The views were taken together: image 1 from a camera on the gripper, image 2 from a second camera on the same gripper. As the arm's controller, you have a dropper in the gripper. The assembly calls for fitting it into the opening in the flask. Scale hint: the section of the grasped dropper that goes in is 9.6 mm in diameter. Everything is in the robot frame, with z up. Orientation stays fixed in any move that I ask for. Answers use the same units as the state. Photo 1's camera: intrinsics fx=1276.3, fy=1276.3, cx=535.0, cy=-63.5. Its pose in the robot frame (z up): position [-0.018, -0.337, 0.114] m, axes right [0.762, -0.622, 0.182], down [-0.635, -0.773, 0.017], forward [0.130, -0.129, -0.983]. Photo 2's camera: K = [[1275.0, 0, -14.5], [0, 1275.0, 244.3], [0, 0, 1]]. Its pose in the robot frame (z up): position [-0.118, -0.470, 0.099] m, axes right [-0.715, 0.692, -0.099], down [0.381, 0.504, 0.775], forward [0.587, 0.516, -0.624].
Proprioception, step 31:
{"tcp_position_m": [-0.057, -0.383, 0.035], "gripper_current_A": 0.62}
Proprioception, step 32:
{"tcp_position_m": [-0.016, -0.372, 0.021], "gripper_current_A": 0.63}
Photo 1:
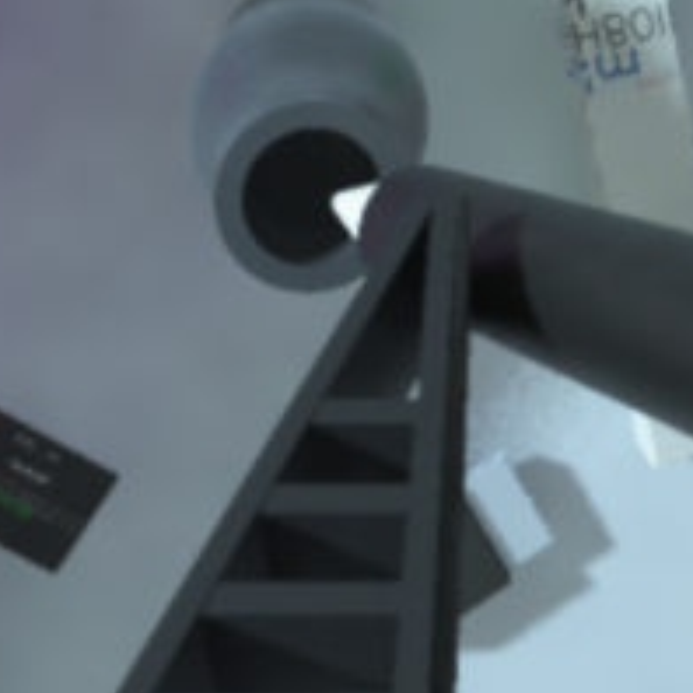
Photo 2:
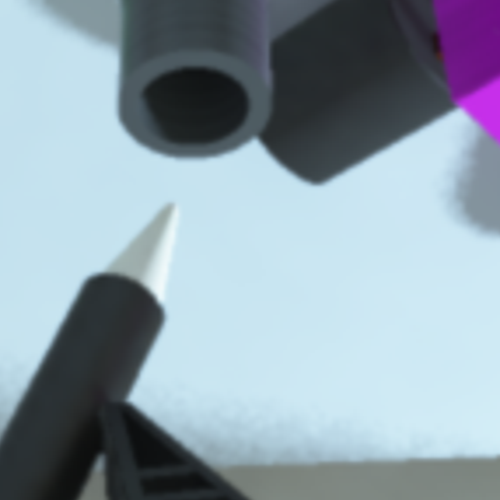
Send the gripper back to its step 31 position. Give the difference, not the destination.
[-0.041, -0.011, 0.014]

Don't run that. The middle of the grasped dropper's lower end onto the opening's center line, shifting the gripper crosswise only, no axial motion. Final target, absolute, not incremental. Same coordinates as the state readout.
[-0.020, -0.373, 0.021]
